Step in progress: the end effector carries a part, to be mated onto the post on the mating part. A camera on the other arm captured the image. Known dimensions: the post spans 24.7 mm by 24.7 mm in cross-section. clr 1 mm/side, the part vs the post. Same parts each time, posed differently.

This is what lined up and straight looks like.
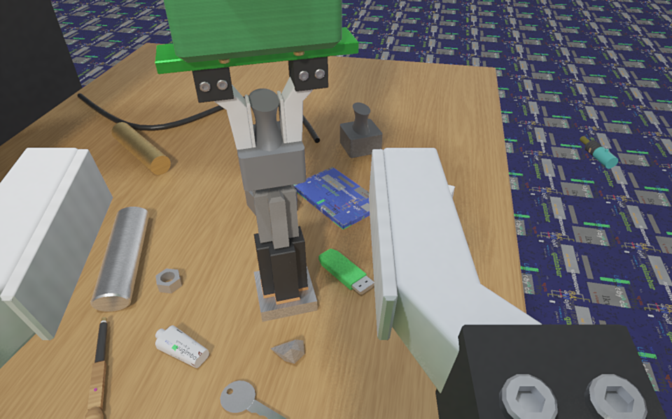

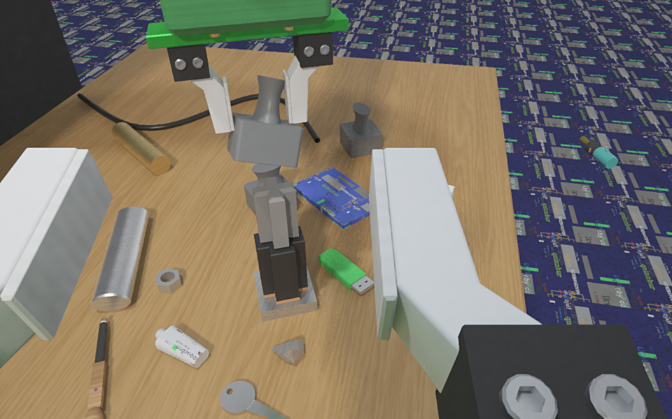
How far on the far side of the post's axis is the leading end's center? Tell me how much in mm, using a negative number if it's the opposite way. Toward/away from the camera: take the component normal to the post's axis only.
0.0
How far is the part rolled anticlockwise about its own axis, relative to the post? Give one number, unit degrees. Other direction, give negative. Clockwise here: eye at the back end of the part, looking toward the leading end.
2
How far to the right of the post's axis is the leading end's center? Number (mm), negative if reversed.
-5.1
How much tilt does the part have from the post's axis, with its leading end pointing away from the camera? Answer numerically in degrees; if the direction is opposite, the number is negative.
-22
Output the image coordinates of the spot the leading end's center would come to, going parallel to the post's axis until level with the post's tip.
(264, 188)

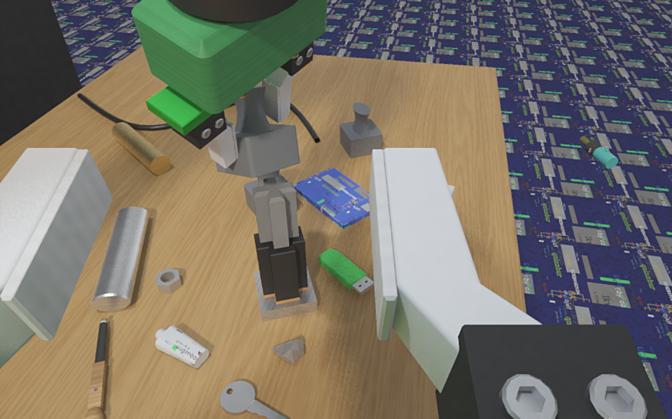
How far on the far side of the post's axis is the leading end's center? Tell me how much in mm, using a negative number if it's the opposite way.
-2.0
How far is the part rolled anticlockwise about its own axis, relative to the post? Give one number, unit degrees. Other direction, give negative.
34
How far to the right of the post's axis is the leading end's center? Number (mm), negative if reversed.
-6.9
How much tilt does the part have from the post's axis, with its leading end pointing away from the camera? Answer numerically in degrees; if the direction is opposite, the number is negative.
-21
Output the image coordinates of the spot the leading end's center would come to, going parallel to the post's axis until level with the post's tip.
(261, 190)

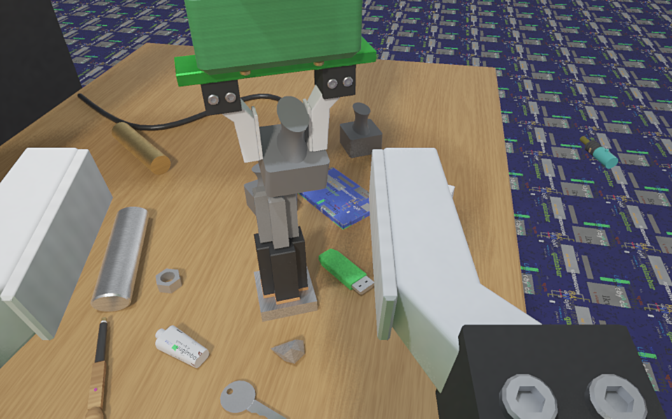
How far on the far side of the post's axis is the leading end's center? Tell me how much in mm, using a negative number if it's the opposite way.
1.4
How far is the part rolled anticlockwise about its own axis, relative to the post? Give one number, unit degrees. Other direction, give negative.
2
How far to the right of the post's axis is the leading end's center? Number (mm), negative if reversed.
11.2
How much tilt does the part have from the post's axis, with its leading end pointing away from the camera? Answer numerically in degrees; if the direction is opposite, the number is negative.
14
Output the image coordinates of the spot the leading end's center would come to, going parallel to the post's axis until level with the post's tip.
(292, 184)

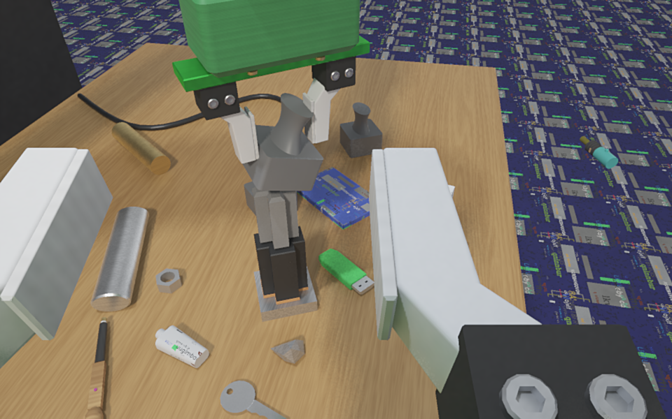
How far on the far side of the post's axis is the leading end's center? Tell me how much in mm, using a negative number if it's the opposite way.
0.3
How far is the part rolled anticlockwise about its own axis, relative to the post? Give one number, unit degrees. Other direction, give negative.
13
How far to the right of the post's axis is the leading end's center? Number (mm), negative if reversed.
1.9
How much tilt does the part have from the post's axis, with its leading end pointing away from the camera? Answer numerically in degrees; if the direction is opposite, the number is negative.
-2
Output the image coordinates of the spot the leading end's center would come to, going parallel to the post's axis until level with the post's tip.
(276, 186)

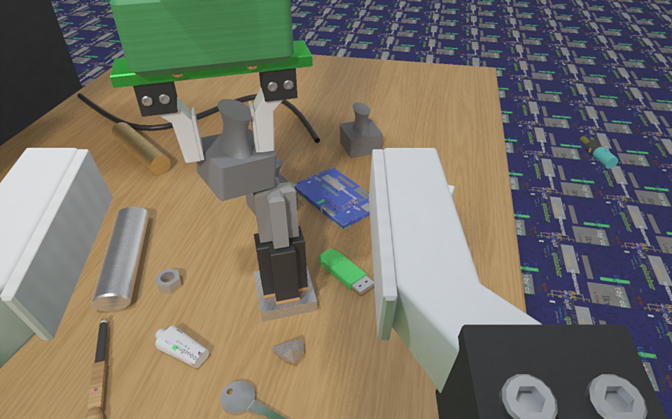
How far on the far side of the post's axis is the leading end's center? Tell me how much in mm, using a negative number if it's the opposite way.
5.5
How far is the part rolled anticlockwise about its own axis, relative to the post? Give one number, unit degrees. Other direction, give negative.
21
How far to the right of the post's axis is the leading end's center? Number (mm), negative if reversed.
-21.1
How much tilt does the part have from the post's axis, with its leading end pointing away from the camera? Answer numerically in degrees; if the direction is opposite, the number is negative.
-1
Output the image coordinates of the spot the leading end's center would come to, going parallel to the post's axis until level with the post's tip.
(237, 186)

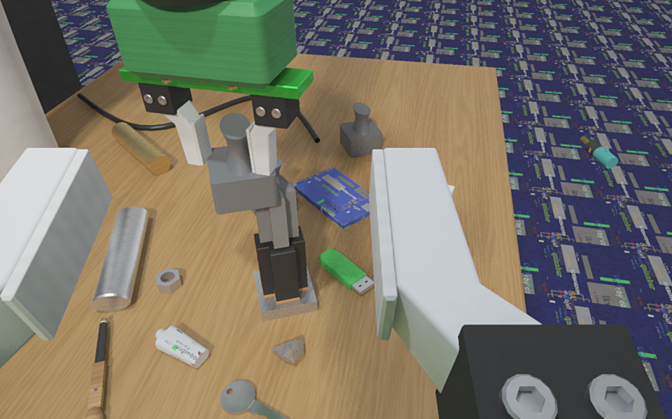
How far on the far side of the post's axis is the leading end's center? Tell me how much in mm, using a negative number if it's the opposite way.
-2.3
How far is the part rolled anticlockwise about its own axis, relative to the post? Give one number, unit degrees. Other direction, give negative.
1
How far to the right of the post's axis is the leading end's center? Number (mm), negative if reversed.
-17.1
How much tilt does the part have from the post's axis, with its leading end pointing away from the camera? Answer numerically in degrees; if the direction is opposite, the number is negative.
2
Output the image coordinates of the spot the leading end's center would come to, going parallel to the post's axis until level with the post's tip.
(244, 193)

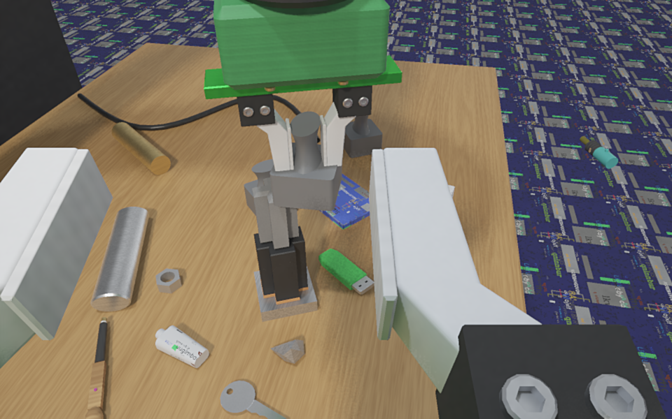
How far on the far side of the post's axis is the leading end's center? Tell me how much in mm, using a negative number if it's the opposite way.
-6.6
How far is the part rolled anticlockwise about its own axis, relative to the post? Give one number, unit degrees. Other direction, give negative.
-23
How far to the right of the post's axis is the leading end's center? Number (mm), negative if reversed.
20.6
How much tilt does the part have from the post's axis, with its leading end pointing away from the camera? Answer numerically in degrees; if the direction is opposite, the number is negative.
0
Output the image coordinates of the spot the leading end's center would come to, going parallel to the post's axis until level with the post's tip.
(308, 190)
